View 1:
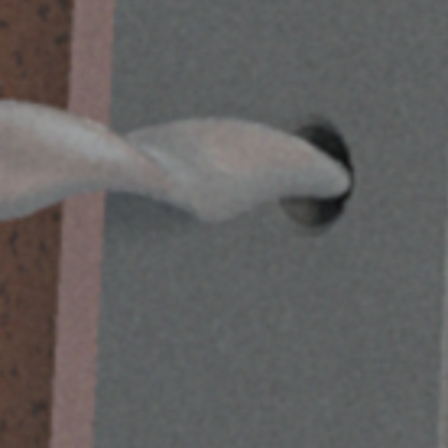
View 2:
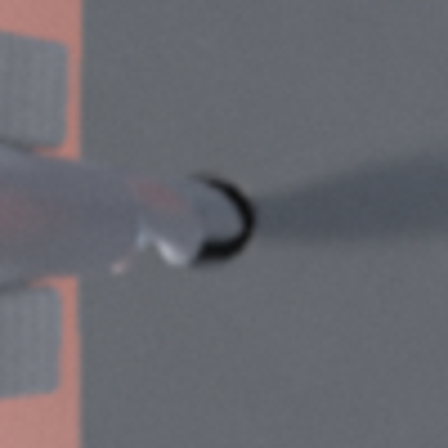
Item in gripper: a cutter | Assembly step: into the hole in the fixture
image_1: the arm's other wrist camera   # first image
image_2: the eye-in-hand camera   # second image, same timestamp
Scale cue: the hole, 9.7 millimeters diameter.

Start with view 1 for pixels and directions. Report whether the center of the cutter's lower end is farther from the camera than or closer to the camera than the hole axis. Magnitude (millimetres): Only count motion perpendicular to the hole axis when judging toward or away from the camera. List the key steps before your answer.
Leading end at (312, 174), hole at (305, 175)
Gap along the axis ≈ 0.1 mm
Pushed straight in, it lands at (313, 174)
Its miss has a component of 8.2 px closer to the camera
Scale that way ≈ 8.08 px/mm
Offset = 8.2 / 8.08 = 1.0 mm
Answer: Closer, 1.0 mm
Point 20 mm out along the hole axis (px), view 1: (148, 168)
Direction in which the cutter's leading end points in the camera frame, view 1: [0.76, 0.06, 0.65]
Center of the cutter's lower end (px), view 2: (203, 222)
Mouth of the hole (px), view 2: (212, 221)
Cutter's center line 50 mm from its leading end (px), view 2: (67, 218)
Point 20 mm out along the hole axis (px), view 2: (171, 219)
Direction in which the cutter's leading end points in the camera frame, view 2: [0.06, 0.04, 1.00]
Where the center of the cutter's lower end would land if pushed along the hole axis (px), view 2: (203, 222)
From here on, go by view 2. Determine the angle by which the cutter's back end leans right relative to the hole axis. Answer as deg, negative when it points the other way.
0
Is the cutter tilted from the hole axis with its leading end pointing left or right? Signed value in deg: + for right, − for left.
0
